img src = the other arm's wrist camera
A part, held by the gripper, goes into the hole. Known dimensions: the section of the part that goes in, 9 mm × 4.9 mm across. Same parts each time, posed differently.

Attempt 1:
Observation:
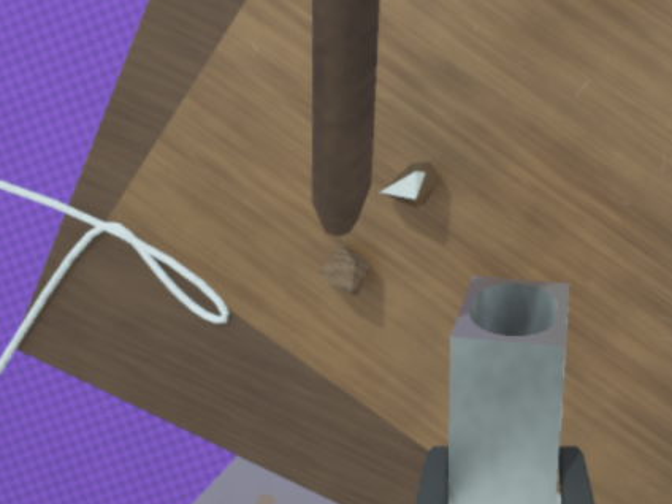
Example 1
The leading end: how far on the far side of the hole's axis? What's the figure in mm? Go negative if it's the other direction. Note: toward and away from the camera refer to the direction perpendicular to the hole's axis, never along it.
-12

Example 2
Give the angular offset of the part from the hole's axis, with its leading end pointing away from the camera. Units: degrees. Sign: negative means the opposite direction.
12

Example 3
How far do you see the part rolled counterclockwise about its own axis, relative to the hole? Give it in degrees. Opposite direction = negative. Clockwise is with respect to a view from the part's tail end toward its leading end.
-2

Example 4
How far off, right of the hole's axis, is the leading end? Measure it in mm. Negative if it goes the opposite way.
-21
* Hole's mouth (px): (514, 308)
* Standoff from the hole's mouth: 17 mm

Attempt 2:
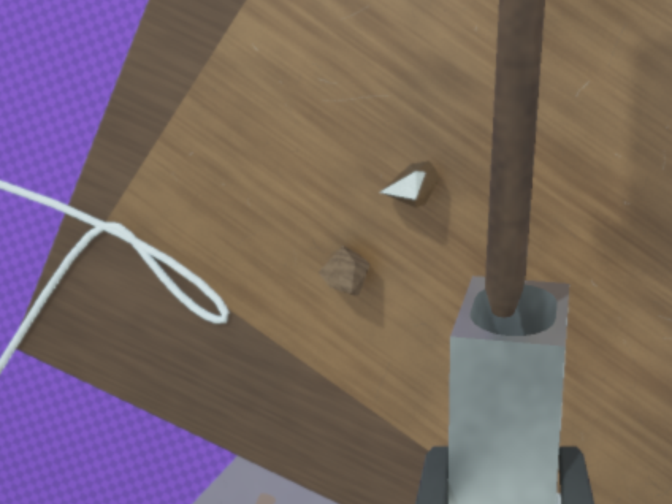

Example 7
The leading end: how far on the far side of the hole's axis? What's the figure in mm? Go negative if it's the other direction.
-1

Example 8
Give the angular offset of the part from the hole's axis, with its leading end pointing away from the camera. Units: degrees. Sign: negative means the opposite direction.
4

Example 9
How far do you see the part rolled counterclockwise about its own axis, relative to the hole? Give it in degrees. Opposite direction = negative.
0

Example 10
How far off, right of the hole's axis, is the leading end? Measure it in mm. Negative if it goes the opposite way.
-1
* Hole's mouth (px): (514, 308)
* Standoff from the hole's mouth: 1 mm

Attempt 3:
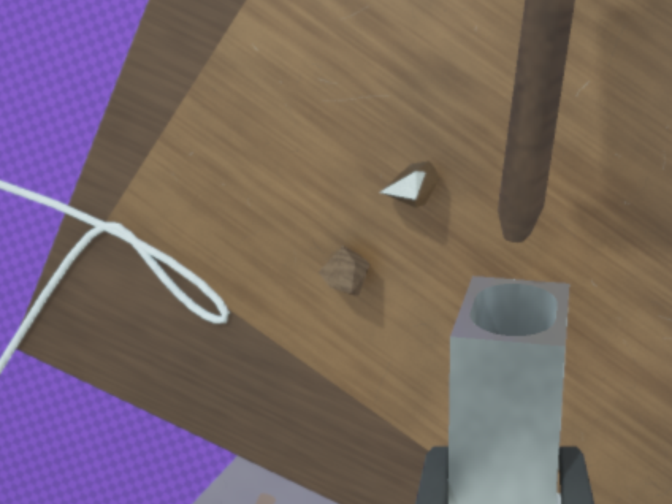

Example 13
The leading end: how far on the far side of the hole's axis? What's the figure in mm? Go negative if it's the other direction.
5

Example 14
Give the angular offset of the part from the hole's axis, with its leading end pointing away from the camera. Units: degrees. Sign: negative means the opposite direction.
2

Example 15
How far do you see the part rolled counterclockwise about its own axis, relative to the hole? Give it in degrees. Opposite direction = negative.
-15
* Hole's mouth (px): (514, 308)
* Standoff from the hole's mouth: 8 mm

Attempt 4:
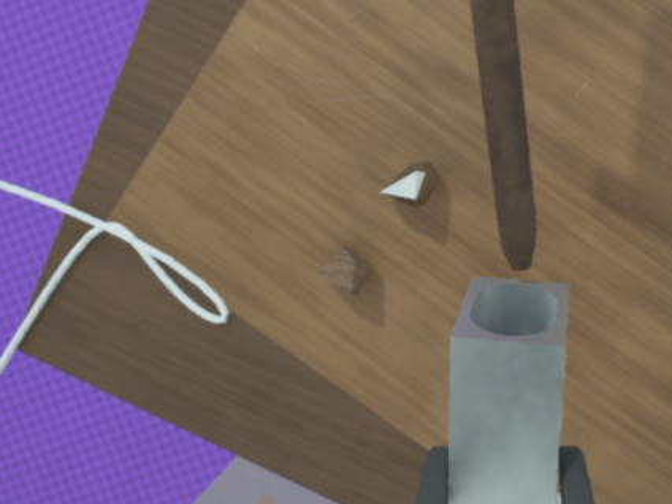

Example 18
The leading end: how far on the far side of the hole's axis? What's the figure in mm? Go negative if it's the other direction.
9

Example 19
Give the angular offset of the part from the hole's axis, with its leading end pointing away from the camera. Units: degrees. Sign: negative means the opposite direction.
9

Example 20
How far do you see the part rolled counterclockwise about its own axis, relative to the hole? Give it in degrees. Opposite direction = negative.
1

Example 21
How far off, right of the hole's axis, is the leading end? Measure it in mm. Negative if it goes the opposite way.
1
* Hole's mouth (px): (514, 308)
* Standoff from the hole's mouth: 3 mm

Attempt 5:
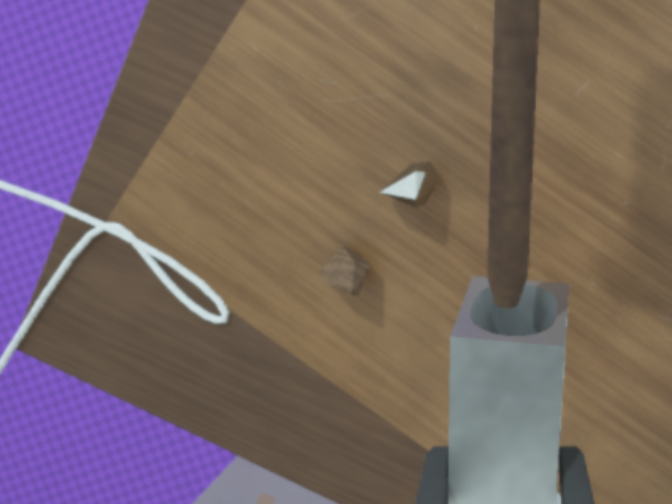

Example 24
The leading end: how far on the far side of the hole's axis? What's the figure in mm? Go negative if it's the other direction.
-6

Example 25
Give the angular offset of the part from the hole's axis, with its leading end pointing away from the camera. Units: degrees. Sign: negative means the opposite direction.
0

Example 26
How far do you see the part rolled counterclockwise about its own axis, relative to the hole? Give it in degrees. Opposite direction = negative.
3

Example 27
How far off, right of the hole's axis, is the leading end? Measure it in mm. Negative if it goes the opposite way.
-1
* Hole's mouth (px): (514, 308)
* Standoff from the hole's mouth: 4 mm

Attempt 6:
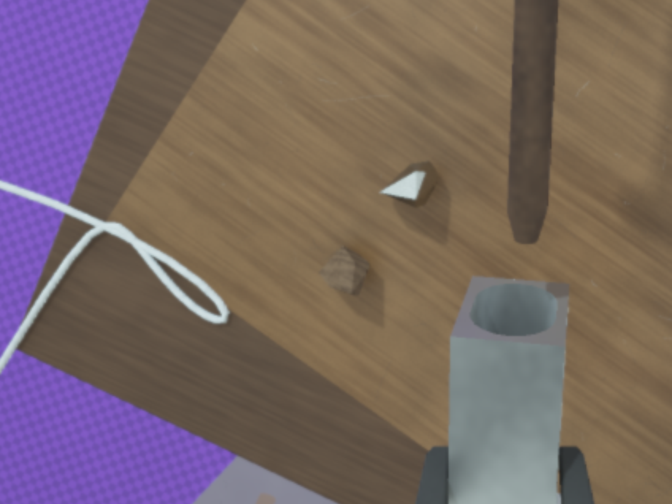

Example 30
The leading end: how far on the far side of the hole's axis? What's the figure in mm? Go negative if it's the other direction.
-1

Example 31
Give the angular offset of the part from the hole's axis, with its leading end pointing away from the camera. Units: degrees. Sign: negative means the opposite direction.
0

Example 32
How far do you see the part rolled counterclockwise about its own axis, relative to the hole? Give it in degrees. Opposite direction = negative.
0

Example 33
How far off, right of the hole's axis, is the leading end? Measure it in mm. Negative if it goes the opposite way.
1
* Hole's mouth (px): (514, 308)
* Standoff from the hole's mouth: 11 mm

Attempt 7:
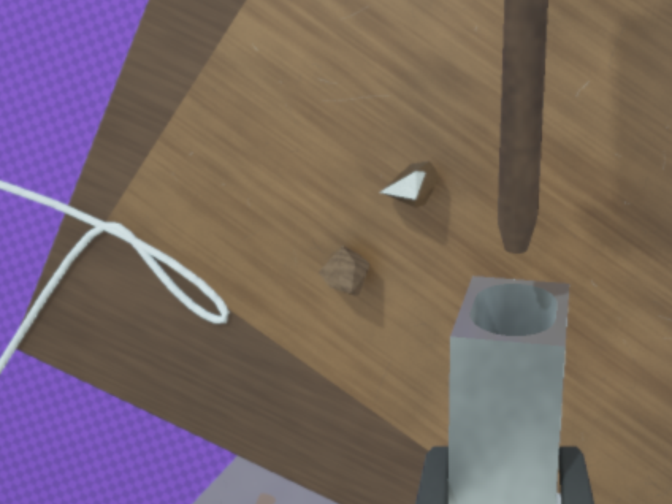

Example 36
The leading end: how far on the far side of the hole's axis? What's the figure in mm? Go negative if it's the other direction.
0

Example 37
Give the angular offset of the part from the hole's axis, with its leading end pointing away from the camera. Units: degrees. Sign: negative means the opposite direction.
0

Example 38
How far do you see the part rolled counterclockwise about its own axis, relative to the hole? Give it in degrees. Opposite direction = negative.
0

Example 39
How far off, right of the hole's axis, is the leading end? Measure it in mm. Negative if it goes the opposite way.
0
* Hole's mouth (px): (514, 308)
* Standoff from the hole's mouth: 9 mm

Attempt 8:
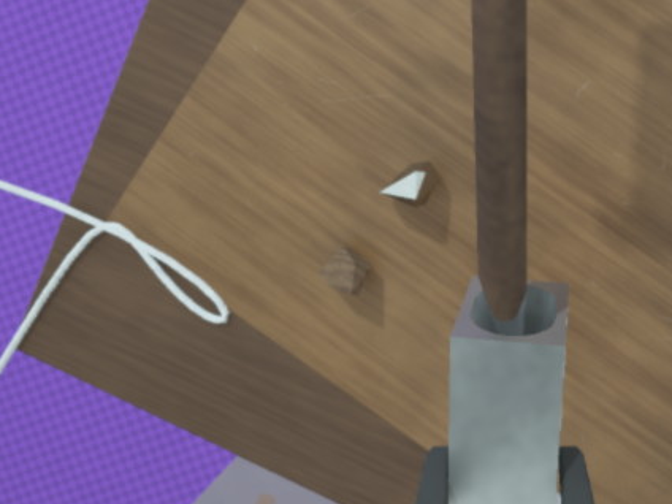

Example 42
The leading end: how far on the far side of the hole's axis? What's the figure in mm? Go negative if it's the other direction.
-5

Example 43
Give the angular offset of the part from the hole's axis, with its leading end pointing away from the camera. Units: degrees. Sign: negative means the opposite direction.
4

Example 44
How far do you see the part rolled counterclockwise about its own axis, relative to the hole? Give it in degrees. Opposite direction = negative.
24

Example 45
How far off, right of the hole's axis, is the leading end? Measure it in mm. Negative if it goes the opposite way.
-2
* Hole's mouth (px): (514, 308)
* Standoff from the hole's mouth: 2 mm
